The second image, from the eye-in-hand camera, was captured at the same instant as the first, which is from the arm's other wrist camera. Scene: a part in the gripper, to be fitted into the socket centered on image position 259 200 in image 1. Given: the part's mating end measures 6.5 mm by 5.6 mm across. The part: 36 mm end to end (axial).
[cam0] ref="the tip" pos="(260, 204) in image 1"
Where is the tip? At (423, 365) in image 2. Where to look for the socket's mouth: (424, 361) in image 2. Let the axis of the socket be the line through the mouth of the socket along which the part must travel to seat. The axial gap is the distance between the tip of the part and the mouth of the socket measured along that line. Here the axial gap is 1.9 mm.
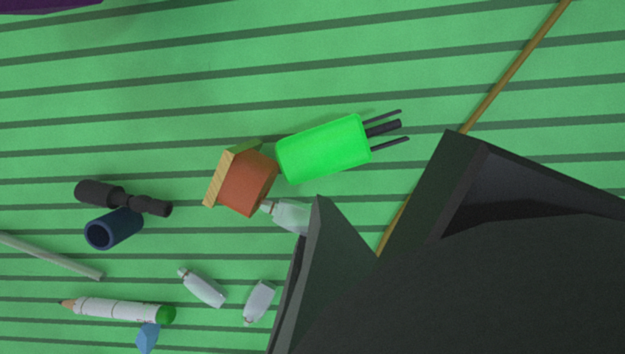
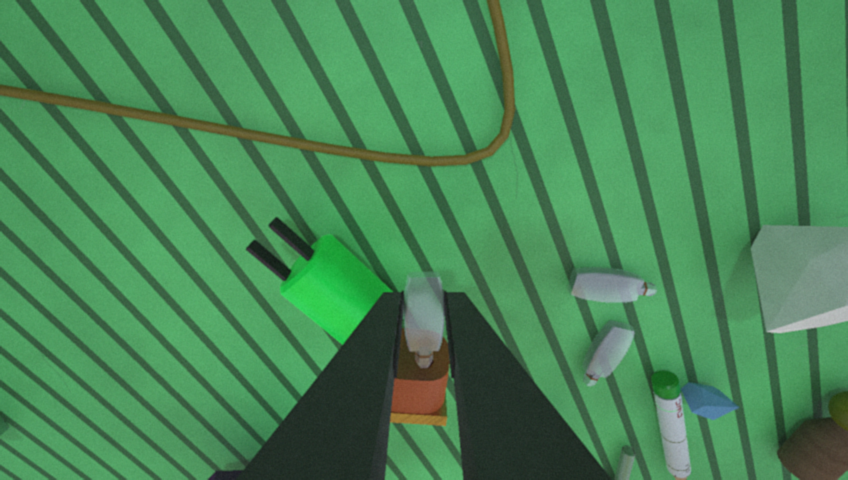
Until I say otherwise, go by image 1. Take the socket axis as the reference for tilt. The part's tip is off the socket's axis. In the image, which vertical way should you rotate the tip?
Up
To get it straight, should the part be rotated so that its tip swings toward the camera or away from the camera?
Away from the camera
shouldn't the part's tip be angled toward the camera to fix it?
no
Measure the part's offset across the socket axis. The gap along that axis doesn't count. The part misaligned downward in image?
Yes
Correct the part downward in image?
No
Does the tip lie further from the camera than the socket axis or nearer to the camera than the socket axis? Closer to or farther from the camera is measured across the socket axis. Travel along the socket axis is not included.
Nearer
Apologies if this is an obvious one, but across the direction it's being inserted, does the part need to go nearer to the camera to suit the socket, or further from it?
further
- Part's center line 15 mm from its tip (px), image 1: (291, 215)
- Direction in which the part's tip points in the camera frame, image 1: [-0.93, -0.35, -0.11]
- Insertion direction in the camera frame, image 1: [-0.88, -0.47, 0.01]
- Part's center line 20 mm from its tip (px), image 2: (423, 315)
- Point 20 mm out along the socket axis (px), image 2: (429, 318)
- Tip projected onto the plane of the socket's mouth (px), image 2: (423, 369)
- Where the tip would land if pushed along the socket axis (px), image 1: (257, 202)
